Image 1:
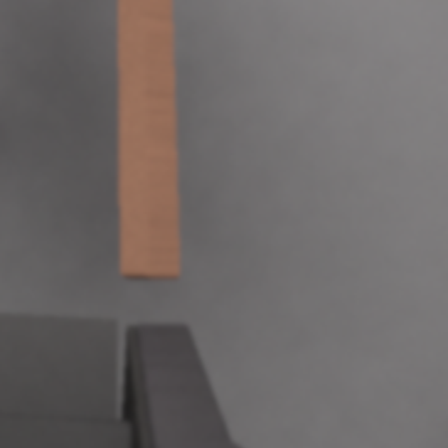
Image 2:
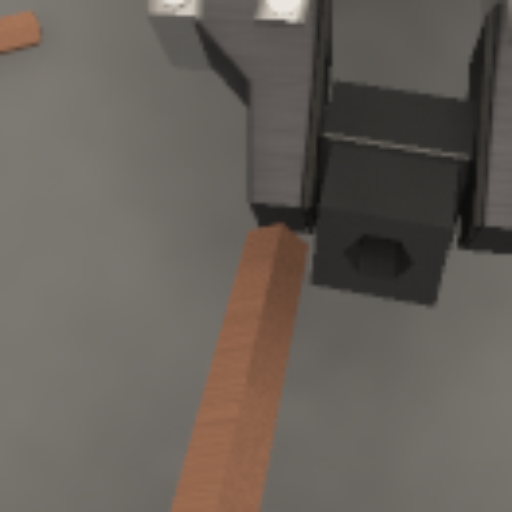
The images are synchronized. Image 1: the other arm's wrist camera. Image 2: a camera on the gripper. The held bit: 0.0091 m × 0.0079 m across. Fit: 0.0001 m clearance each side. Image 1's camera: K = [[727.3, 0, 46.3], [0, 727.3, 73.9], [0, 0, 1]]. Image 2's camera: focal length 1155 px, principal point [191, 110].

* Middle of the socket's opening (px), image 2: [378, 258]
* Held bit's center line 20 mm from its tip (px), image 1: [147, 134]
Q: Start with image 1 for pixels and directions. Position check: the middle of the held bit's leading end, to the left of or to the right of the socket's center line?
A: Right
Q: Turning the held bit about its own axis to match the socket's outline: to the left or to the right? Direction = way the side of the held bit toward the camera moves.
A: Left
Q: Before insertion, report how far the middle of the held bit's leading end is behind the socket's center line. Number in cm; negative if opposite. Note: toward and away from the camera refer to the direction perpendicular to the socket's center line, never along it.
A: -0.5
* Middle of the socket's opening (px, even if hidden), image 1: [54, 326]
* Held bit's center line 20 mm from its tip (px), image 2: [252, 348]
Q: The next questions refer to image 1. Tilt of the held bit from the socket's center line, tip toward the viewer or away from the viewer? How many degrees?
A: 15° away
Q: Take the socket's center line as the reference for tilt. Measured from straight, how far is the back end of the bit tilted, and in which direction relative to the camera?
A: 15°, toward the camera
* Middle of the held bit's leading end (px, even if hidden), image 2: [275, 250]
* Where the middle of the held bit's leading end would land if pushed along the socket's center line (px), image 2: [283, 215]
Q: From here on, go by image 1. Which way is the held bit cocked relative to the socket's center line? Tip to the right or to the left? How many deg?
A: 1° right
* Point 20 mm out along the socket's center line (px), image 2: [359, 381]
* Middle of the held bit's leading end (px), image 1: [150, 278]
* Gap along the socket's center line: 0.6 cm
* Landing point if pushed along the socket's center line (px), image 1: [151, 325]
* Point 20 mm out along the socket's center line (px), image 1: [61, 191]
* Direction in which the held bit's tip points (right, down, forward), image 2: [0.19, -0.45, 0.87]
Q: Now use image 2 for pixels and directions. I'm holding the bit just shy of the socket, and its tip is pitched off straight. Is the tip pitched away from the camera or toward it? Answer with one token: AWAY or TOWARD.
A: AWAY
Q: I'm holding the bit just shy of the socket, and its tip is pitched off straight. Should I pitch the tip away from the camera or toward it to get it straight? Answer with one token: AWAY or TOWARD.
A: TOWARD
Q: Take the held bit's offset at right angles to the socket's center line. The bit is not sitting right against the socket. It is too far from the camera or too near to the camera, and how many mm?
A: Too near to the camera, by 4 mm.
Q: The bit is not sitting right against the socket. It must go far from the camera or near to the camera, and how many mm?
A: Far from the camera, by 4 mm.
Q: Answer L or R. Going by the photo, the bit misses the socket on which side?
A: L
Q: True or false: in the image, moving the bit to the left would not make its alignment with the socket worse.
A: False
